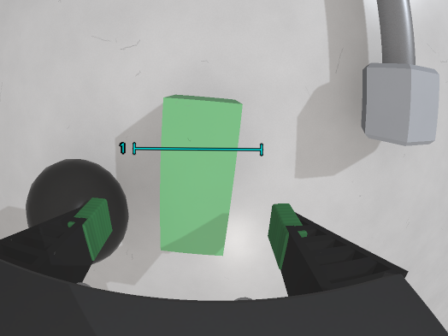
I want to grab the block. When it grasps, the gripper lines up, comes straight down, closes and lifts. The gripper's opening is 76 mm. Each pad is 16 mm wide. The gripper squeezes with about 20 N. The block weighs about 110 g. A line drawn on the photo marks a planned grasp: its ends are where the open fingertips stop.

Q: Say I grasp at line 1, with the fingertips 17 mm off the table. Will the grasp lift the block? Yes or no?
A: Yes
